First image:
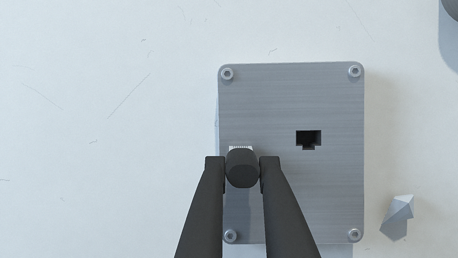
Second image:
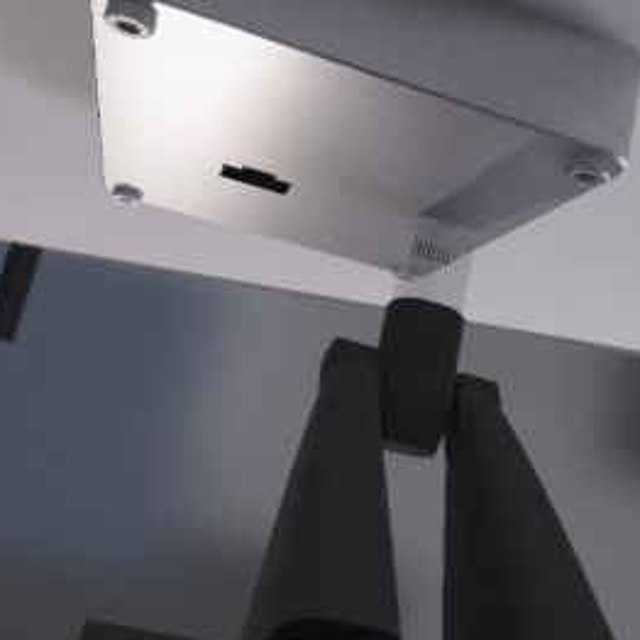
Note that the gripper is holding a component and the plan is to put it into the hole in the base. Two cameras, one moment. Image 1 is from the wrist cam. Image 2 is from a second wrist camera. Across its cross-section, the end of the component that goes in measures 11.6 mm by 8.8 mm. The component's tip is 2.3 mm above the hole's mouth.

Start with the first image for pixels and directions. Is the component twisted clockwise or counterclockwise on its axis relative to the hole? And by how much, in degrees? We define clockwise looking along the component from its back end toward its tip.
clockwise, 1 degree

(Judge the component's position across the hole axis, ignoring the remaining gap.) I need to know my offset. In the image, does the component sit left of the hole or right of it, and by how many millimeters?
Left of it, 35.3 mm

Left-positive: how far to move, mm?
-35.3 mm

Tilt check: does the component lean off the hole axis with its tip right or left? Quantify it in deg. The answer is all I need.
left, 1 degree

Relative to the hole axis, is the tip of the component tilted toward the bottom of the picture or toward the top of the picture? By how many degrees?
up, 7 degrees

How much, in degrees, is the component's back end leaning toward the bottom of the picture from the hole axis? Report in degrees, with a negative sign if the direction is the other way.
7

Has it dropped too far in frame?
Yes

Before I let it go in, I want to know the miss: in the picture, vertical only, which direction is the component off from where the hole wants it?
Down

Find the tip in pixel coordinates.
(240, 152)

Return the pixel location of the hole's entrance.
(308, 137)

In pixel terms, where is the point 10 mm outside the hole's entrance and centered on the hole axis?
(312, 139)

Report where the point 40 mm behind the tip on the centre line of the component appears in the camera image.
(243, 176)

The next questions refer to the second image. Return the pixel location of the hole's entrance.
(255, 179)

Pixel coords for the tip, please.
(440, 236)

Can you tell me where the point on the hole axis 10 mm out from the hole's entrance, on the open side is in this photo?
(242, 230)

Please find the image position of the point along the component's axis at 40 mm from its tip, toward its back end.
(400, 445)

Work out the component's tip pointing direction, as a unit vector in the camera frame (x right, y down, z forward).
[0.19, -0.92, 0.33]

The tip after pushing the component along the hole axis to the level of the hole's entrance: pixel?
(442, 224)

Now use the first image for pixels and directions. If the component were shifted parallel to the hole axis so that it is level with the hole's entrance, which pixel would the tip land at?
(240, 151)
